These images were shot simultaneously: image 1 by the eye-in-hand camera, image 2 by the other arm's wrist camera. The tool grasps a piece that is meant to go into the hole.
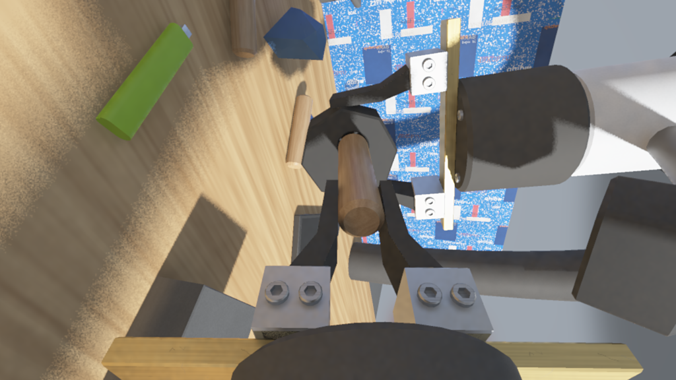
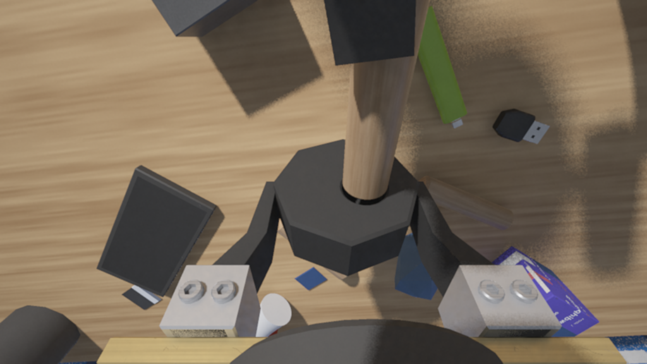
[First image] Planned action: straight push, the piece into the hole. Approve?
Yes. It's lined up and straight, so guide it straight in.
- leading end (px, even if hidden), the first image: (352, 146)
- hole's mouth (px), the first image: (352, 146)
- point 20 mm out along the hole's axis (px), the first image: (354, 161)
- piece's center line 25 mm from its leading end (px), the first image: (355, 166)
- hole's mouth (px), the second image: (364, 186)
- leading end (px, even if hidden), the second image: (364, 186)
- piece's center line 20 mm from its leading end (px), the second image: (371, 140)
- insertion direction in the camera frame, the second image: [0.00, 0.71, 0.70]
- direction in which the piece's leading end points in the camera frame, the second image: [0.00, 0.71, 0.70]
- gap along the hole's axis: 0 mm
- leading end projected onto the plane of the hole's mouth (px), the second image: (364, 186)
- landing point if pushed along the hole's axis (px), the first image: (352, 146)
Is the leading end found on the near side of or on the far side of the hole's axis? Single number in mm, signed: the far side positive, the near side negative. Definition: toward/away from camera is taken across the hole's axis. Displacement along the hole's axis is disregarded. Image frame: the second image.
0
